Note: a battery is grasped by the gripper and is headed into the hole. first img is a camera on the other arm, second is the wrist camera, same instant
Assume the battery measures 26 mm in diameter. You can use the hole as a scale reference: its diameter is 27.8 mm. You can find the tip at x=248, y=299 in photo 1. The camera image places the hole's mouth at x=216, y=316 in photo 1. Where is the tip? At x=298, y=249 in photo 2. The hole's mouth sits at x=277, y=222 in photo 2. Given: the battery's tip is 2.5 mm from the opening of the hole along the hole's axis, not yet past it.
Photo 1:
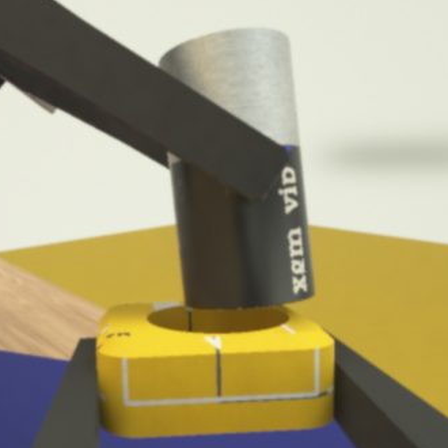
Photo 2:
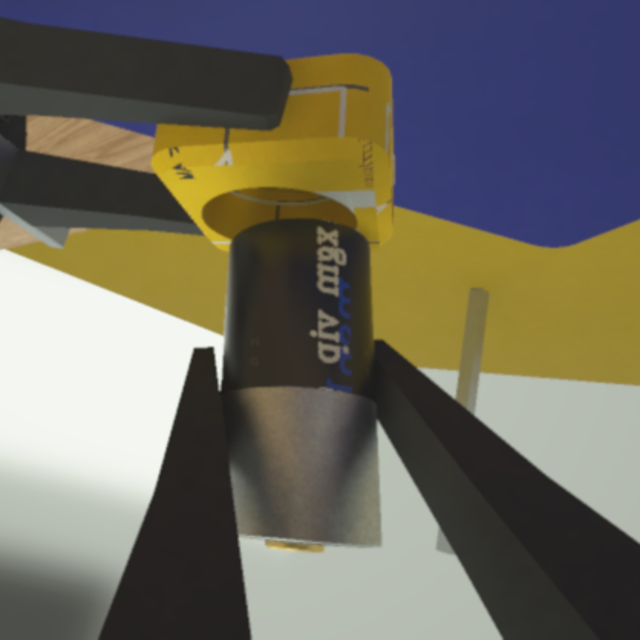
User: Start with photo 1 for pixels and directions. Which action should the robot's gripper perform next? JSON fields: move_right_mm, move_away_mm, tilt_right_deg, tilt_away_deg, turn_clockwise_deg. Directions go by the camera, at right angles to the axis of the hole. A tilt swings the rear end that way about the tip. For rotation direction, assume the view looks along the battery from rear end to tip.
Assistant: {"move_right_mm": -6.4, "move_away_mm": -4.3, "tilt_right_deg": 5, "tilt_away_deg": -3, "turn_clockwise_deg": 0}
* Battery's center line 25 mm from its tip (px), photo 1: x=235, y=177
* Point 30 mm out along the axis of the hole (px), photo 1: x=212, y=163
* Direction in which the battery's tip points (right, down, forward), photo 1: [0.11, 0.99, 0.03]
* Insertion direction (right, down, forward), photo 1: [0.04, 0.99, 0.10]
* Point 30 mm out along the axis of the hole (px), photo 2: x=262, y=389
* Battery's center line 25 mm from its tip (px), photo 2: x=296, y=380
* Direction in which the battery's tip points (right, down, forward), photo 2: [0.08, -0.92, 0.38]
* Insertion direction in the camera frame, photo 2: [0.12, -0.95, 0.30]
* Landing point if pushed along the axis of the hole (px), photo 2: x=299, y=236
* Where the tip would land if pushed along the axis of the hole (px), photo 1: x=248, y=312
